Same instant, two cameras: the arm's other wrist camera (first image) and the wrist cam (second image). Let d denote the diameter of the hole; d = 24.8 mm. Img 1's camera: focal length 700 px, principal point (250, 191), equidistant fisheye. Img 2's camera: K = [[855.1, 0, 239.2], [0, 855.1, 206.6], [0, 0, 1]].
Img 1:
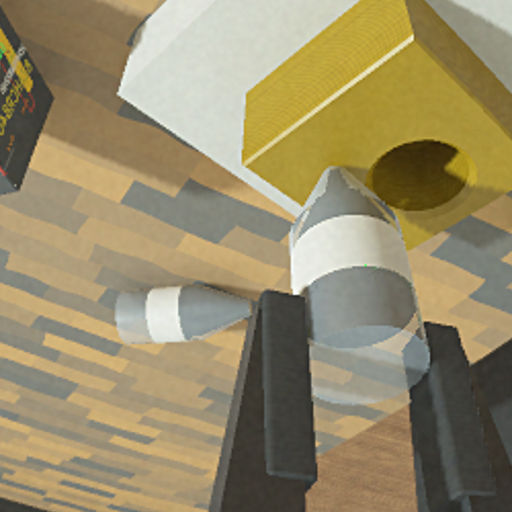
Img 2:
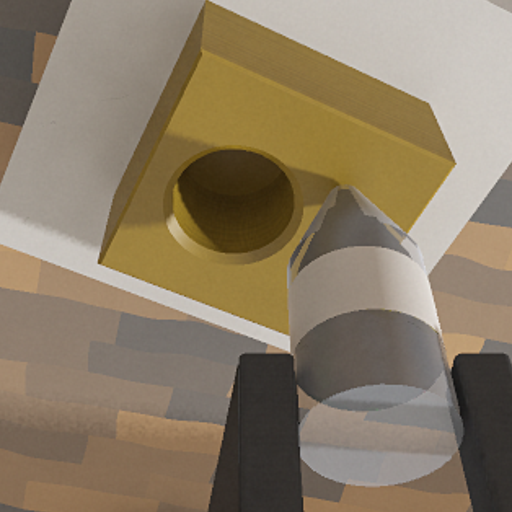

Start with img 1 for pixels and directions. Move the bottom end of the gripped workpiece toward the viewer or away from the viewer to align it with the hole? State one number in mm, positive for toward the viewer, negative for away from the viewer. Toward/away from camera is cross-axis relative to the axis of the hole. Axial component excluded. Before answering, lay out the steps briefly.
Img 1: tip at (335, 175), hole at (421, 182)
Img 2: tip at (344, 196), hole at (233, 207)
Let g be the gap along the axis, d the offset away from img 1's camera, and s the offset to the right in img 1
s ≈ -20.6 mm
In img 1 it looks -5.4 mm out along the axis: 0.72 g + 0.69 d + 0.06 s = -5.4
In img 2 it looks -2.4 mm out along the axis: 0.52 g - 0.73 d + 0.44 s = -2.4
Solving: g = 1.8 mm, d = -7.9 mm
=> -7.9
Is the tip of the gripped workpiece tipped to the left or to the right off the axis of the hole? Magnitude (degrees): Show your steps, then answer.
Tip at (335, 175)
50 mm back along its center line: (360, 339)
If it were straight, that would be at (345, 356)
The difference has a component of 17.7 px to the right
At about 5.24 px/mm, that's 17.7 / 5.24 = 3.4 mm
Its back end leans asin(3.4 / 50) = 4° that way, so its tip points to the left
=> 4° left
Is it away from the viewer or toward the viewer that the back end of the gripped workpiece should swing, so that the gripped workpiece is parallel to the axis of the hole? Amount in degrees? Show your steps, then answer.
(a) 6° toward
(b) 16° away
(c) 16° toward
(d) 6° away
Tip at (335, 175)
50 mm back along its center line: (360, 339)
If it were straight, that would be at (345, 356)
The difference has a component of 14.4 px toward the viewer
At about 2.73 px/mm, that's 14.4 / 2.73 = 5.3 mm
Its back end leans asin(5.3 / 50) = 6° that way, so its tip points away from the viewer
=> d
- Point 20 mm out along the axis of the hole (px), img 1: (432, 244)
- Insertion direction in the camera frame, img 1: [0.04, -0.71, 0.70]
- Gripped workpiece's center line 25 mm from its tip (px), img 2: (356, 285)
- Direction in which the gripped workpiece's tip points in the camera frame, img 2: [0.01, -0.63, 0.78]
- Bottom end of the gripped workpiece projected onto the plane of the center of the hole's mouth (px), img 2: (343, 192)
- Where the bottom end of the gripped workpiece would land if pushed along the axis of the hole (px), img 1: (334, 170)
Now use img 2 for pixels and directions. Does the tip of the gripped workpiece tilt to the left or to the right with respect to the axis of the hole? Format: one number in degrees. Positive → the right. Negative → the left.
1
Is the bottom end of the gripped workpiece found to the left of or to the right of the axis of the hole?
Right
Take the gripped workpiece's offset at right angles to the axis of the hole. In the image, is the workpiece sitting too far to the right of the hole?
Yes
